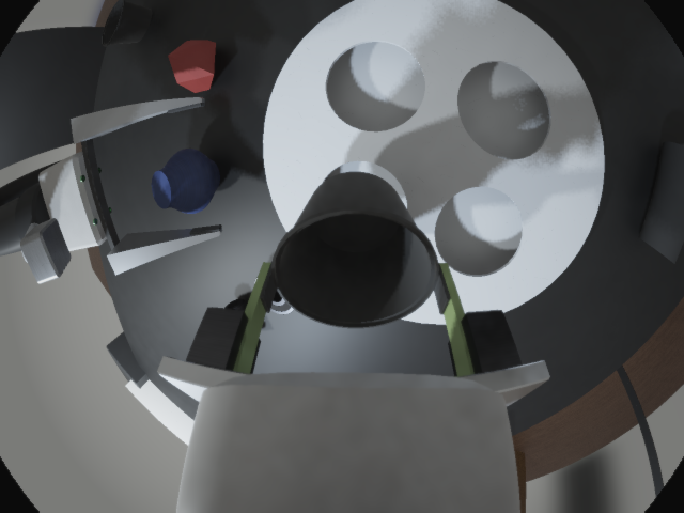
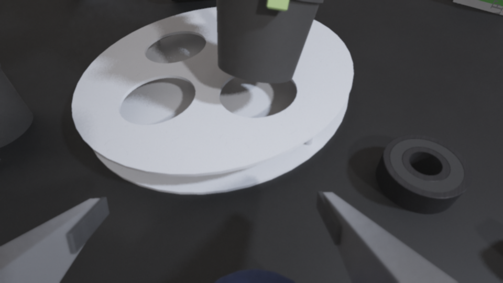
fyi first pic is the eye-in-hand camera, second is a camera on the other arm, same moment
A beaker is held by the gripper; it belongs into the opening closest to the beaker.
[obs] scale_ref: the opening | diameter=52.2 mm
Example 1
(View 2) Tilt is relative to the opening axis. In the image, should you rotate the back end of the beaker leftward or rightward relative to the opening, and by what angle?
Leftward, 14°
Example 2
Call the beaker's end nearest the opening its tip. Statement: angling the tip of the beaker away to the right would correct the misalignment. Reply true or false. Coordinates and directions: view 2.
true
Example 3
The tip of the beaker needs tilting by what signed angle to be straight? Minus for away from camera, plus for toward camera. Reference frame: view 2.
-17°
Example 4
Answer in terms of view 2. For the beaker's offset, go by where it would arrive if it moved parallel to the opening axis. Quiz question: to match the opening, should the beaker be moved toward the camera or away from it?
Toward it
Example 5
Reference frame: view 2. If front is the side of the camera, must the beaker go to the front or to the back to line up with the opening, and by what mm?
To the front, 2 mm.
